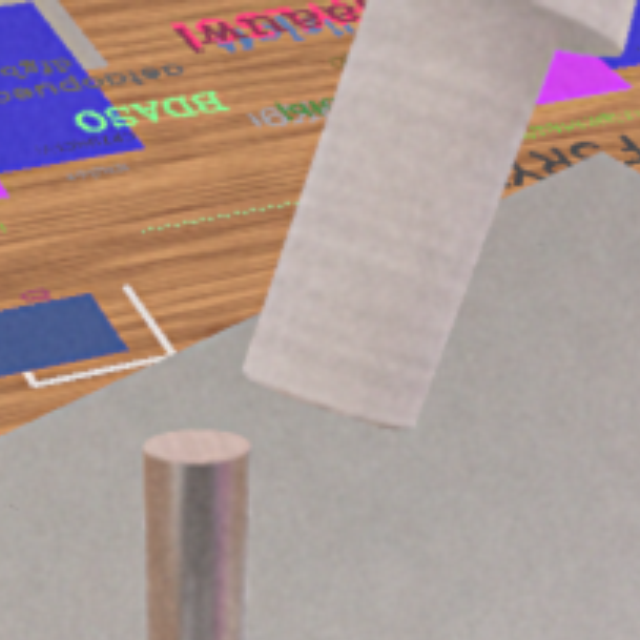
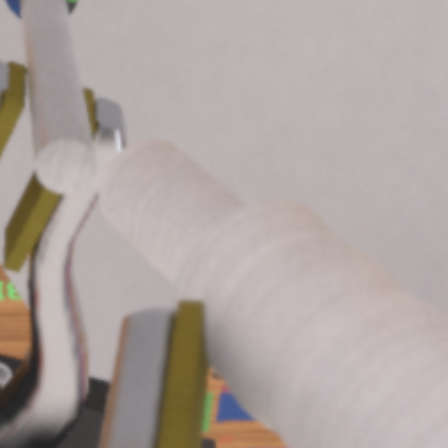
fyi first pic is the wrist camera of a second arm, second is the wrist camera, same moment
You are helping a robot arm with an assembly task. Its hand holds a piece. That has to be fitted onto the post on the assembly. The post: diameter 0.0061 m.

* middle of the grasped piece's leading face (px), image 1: (326, 402)
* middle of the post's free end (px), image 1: (197, 445)
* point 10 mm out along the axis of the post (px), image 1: (197, 266)
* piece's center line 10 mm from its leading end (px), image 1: (388, 227)
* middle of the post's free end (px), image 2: (66, 167)
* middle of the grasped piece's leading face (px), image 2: (143, 184)
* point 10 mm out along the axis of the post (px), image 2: (72, 213)
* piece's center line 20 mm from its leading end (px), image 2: (244, 275)
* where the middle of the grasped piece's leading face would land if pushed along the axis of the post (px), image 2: (141, 176)
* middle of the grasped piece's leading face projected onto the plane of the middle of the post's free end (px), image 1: (325, 433)
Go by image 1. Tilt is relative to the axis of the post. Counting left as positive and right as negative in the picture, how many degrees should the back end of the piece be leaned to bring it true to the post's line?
18.1°
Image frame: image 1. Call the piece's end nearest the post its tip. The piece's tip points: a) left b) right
a
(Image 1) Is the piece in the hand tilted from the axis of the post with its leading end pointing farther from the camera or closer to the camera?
closer
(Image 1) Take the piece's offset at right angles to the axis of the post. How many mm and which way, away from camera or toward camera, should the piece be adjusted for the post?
2.4 mm toward the camera.
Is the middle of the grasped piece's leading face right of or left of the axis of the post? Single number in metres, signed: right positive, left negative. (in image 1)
0.0073
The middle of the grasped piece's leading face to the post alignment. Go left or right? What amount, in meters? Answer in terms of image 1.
0.0073 m left
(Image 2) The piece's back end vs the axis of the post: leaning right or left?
right
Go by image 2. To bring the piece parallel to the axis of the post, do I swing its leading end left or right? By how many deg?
20.3 degrees right
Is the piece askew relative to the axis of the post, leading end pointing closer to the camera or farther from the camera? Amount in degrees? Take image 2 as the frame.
3.5 degrees closer
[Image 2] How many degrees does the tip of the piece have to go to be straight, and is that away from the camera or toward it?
3.5°, away from the camera
